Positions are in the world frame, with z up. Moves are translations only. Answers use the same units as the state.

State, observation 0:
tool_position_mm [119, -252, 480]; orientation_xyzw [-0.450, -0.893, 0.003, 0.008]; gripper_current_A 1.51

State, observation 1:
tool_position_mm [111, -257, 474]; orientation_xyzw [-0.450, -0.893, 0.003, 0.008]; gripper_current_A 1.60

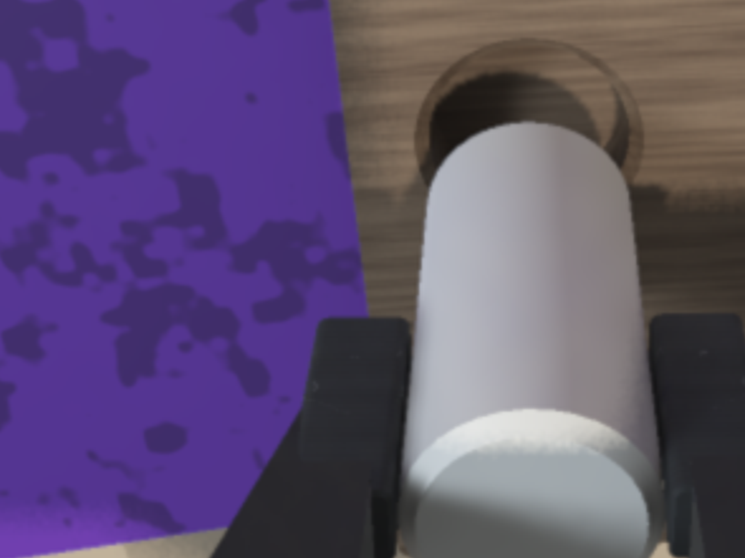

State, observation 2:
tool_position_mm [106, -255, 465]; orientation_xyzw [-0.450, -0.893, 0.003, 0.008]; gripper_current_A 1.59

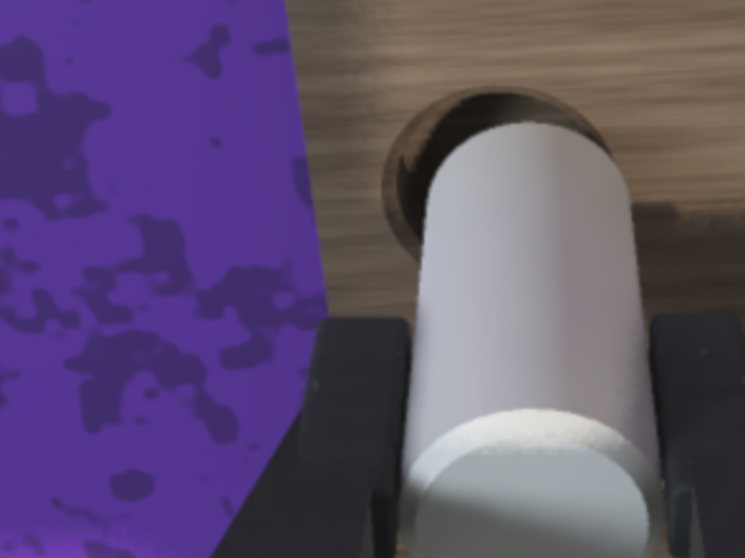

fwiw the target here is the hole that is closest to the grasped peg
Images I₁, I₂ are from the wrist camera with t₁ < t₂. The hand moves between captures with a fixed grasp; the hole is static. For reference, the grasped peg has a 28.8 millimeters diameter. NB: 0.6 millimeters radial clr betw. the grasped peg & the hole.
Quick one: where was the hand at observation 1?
[111, -257, 474]
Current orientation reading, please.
[-0.450, -0.893, 0.003, 0.008]
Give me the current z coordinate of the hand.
465
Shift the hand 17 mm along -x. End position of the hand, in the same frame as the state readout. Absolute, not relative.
[89, -255, 465]
